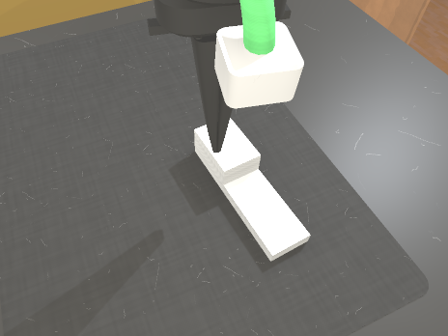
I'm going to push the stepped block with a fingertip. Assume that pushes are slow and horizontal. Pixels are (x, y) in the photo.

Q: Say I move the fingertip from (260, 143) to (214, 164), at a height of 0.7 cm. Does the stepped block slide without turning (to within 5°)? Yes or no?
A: No
